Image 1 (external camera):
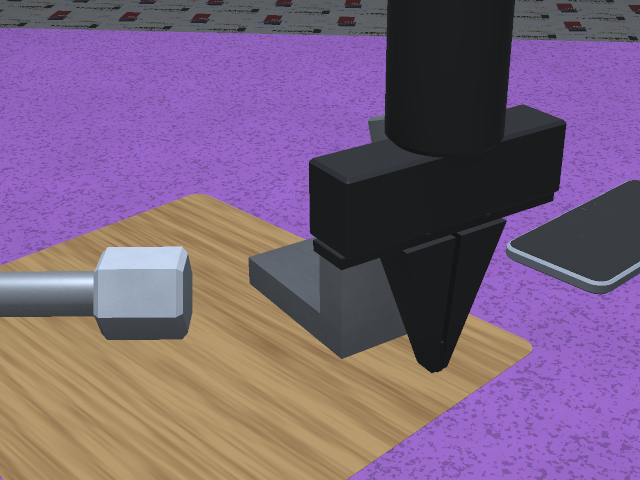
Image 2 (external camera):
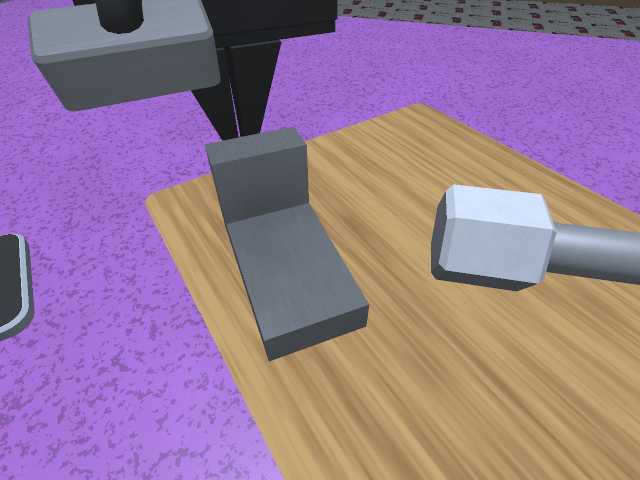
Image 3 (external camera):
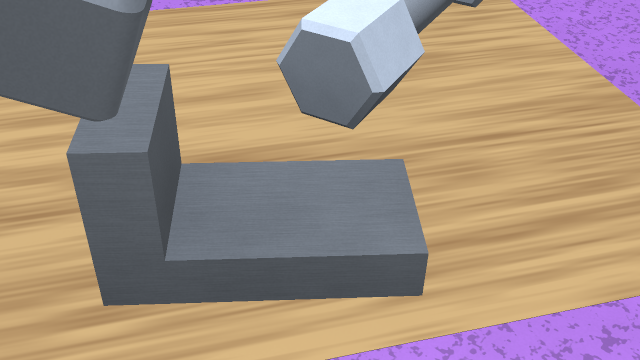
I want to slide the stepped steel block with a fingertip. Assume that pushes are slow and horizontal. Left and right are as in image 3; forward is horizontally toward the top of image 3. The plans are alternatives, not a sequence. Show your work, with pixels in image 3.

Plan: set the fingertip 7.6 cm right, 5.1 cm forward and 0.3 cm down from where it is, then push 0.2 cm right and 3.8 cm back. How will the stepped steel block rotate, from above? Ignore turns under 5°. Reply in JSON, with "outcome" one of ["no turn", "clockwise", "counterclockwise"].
Center of mass: (226, 207)
Path: (233, 145) to (228, 210)
The line of the push goes through the center of mass.
That leaves almost no lever to turn it.
Answer: {"outcome": "no turn"}

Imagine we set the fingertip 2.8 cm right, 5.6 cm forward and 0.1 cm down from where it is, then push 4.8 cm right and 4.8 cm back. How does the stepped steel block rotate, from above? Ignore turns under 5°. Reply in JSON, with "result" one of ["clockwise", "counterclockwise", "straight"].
Center of mass: (226, 207)
Path: (105, 131) to (219, 215)
Looking along the push, its line passes 0.1 cm left of the center of mass.
The fingertip meets that side 42° from head-on, so it slides along it, and the force ends up right of the center of mass.
That turns it counterclockwise.
Answer: {"result": "counterclockwise"}
